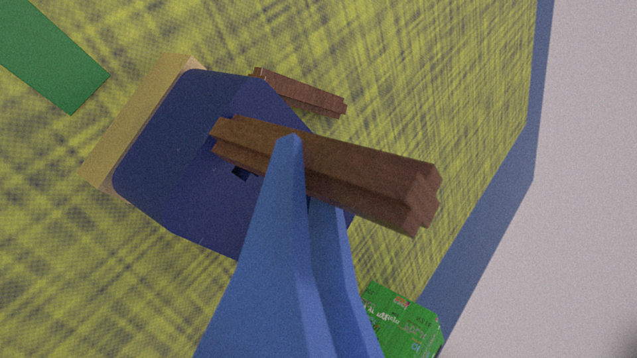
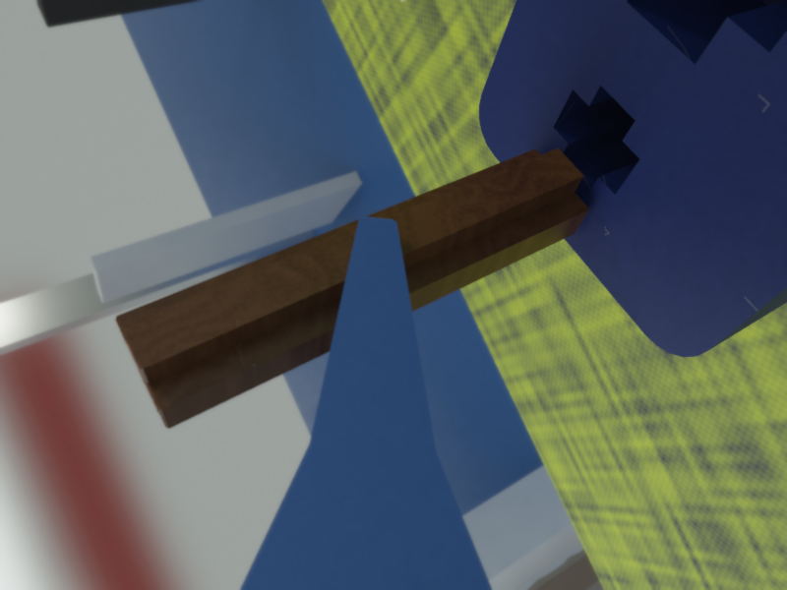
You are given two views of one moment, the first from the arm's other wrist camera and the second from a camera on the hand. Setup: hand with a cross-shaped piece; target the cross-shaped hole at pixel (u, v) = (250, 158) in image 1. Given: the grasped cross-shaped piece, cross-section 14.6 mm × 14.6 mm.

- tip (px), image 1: [229, 137]
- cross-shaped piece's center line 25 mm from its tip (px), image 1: [277, 153]
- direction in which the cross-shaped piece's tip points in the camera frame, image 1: [-0.71, -0.25, 0.65]
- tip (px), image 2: [556, 190]
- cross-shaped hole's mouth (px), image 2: [593, 142]
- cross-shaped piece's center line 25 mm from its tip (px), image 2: [438, 242]
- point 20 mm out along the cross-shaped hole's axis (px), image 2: [494, 178]
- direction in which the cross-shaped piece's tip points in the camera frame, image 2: [0.84, -0.39, 0.39]
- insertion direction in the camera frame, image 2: [0.84, -0.36, 0.42]
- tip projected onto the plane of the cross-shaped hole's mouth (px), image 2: [558, 189]
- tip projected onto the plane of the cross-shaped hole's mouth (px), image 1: [228, 137]
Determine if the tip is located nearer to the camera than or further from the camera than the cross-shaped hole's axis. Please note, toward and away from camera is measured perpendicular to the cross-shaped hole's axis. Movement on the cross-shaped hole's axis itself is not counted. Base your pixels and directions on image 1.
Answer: nearer
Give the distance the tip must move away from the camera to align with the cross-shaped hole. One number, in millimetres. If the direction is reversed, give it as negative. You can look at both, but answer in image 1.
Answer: 11.6
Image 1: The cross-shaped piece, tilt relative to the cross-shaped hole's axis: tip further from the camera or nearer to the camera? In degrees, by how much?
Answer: 2 deg further
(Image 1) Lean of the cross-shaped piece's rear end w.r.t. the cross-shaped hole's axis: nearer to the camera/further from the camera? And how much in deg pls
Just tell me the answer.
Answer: 2 deg nearer
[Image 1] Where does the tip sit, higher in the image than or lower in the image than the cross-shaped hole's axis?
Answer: higher
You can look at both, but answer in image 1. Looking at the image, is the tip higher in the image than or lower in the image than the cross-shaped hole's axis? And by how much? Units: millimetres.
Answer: 4.5 mm higher
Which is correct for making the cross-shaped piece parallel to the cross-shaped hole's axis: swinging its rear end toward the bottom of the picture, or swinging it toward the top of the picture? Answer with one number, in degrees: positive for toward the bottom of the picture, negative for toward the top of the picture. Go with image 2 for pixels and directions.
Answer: -2
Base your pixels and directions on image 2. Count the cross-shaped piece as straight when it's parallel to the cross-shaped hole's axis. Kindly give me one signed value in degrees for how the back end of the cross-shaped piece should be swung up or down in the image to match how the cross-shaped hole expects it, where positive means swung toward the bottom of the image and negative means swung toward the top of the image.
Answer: -2°
